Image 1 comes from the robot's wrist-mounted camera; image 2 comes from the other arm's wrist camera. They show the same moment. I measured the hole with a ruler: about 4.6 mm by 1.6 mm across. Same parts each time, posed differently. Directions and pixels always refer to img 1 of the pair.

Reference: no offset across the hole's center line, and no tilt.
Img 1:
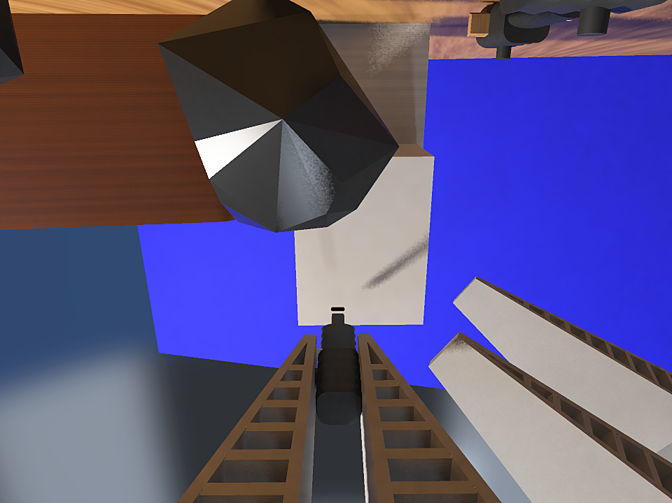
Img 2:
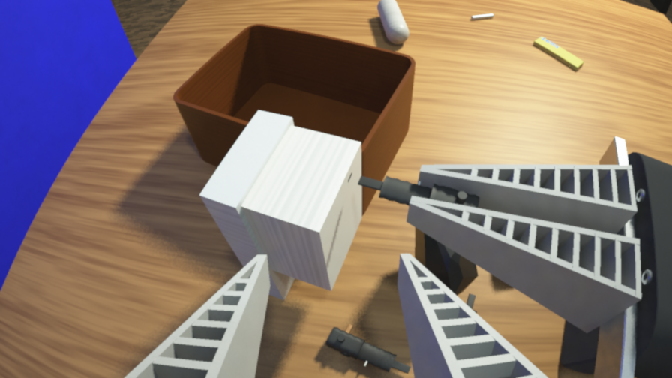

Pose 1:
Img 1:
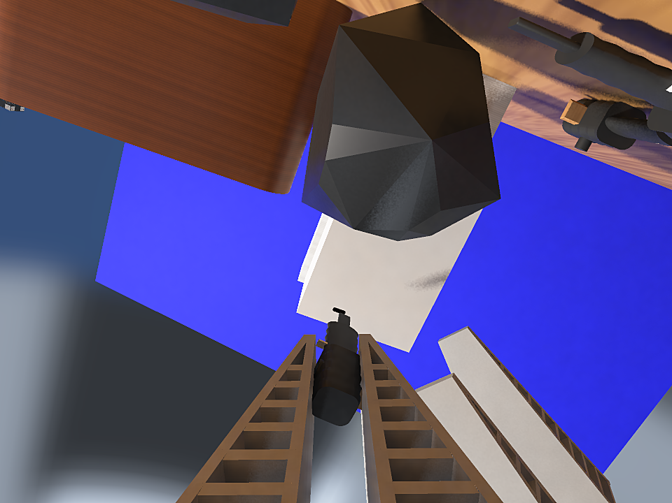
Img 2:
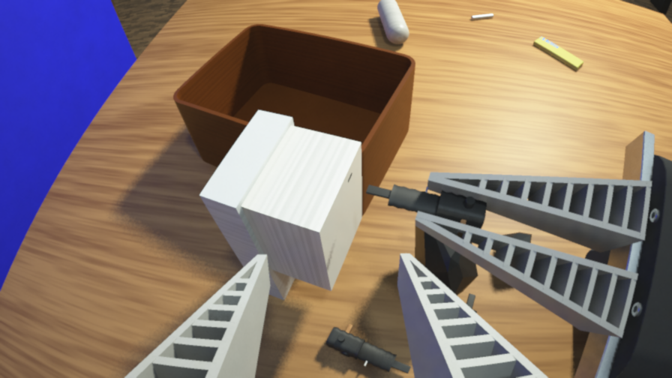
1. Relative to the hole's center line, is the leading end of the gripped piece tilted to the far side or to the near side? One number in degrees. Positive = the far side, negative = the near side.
0
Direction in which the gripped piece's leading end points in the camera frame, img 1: [0.07, -0.33, 0.94]

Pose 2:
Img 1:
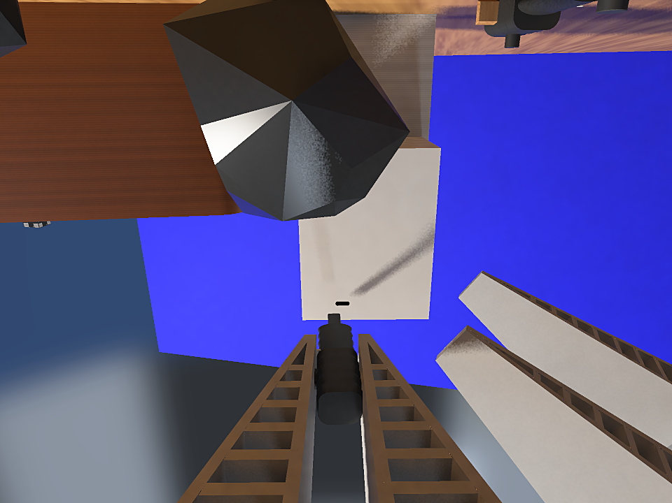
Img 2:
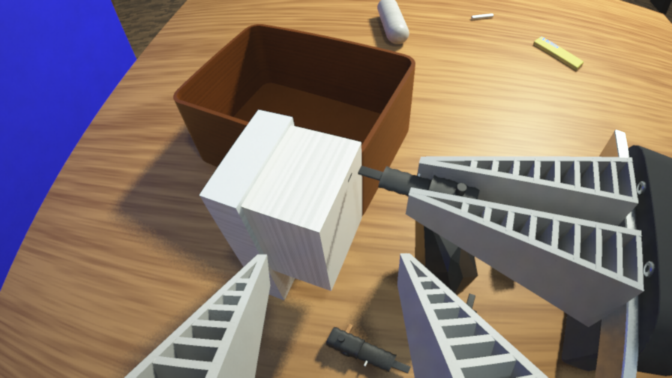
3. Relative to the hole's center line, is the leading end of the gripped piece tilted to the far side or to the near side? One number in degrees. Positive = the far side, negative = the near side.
0
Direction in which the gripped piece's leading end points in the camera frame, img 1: [-0.04, -0.35, 0.94]

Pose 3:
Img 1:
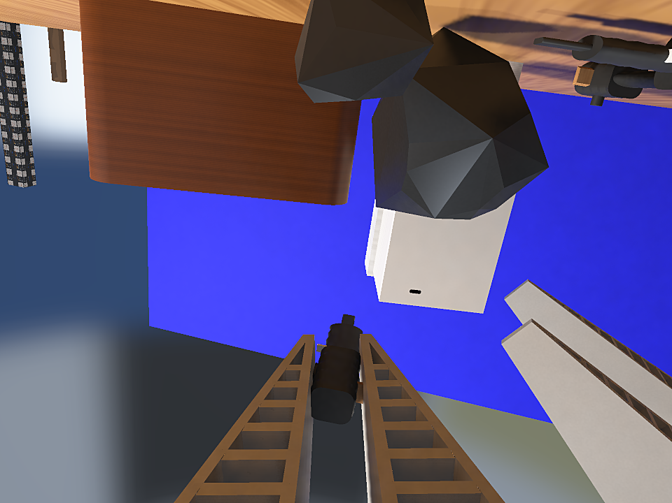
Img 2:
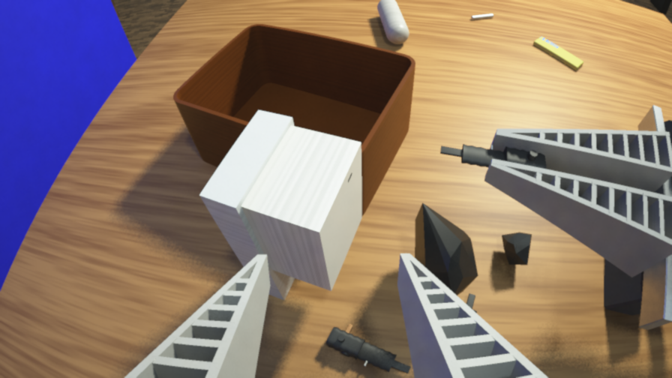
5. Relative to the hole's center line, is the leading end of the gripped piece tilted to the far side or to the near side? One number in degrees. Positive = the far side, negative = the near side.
3
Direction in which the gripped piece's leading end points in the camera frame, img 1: [0.12, -0.33, 0.94]
